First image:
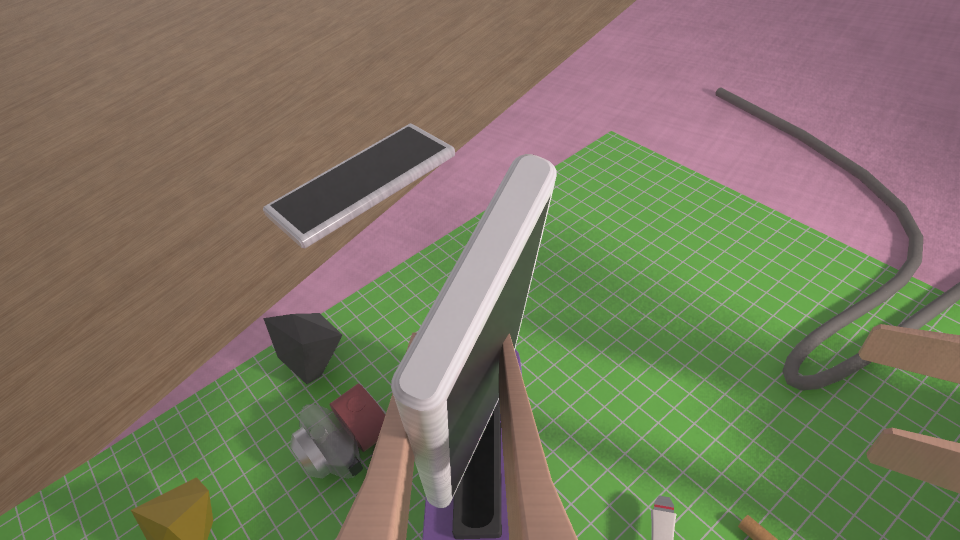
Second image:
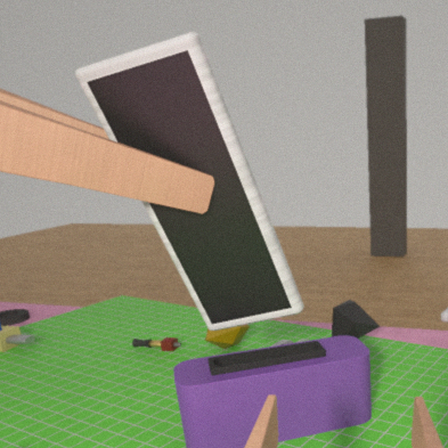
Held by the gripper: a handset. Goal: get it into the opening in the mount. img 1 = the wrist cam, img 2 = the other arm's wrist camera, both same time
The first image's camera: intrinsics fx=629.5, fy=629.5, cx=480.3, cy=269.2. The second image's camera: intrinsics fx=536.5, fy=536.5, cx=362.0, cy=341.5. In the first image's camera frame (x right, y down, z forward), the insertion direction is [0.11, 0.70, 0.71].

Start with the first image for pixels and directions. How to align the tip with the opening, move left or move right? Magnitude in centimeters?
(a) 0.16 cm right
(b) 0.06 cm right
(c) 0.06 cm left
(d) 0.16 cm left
a

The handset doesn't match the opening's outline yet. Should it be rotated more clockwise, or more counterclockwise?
It should be rotated more counterclockwise.

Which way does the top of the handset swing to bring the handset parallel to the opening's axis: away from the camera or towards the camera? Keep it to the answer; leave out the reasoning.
away

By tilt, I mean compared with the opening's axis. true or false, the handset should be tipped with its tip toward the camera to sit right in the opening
true

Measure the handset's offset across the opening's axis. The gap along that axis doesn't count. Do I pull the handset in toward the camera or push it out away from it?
Push it out away from the camera, 3.3 mm.

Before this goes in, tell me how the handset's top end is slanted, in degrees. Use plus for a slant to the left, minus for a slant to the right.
-4°

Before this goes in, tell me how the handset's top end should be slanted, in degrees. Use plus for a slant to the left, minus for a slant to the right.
+4°

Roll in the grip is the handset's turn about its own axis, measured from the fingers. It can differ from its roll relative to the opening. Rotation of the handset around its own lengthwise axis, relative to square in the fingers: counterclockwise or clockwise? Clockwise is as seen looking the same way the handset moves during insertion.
clockwise
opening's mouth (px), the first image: (477, 452)
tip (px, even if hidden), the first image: (468, 434)
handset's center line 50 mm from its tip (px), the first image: (471, 395)
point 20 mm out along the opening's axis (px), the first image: (471, 425)
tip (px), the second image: (256, 319)
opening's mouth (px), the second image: (267, 353)
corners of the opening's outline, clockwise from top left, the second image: (212, 358), (314, 342), (321, 349), (214, 367)
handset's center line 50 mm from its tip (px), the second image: (218, 235)
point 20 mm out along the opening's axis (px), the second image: (263, 319)
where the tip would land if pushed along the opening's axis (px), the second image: (260, 354)
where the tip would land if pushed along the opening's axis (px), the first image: (475, 461)

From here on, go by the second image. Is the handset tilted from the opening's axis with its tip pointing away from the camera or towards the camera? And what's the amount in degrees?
away, 11°

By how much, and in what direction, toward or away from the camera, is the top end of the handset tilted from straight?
11° toward the camera
